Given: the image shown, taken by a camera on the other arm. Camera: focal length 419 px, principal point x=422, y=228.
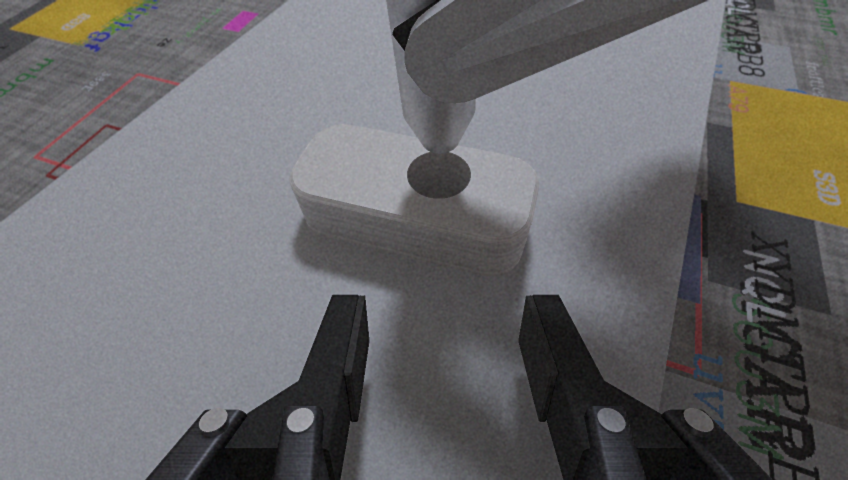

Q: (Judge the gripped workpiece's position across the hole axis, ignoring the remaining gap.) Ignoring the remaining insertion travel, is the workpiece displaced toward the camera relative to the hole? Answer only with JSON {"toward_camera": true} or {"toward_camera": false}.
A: {"toward_camera": false}
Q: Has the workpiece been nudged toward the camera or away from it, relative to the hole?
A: Away from it
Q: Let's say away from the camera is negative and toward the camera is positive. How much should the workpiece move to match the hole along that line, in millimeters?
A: +3 mm
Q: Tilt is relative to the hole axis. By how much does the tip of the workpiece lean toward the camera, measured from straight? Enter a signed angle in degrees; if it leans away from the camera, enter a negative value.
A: -2.5°
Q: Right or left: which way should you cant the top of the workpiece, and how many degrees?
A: Right, 2.6 degrees
